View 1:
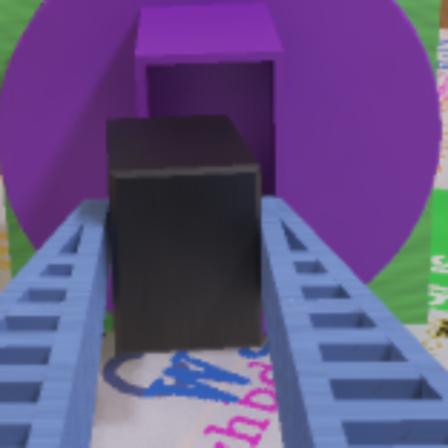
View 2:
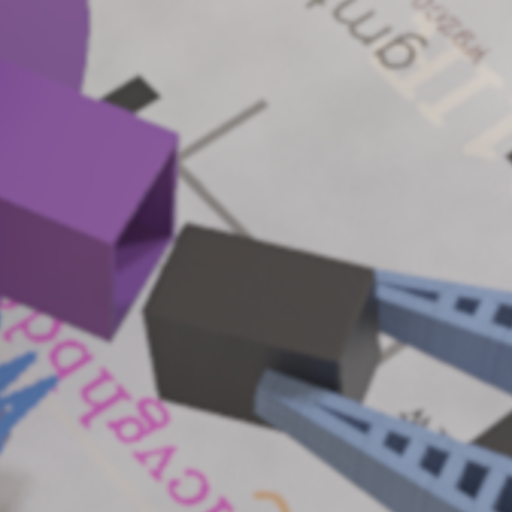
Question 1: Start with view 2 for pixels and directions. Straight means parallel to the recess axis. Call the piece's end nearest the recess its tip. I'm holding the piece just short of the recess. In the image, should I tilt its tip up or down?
Up
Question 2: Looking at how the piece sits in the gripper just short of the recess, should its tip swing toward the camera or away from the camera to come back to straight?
Its tip should swing 4° toward the camera.
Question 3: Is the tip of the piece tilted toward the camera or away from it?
away
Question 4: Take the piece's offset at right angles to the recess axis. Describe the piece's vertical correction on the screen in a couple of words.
Move it up
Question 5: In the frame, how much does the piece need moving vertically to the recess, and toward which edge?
11.4 mm, toward the top edge
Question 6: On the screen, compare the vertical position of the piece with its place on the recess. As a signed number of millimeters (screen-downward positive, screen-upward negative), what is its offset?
+11.4 mm
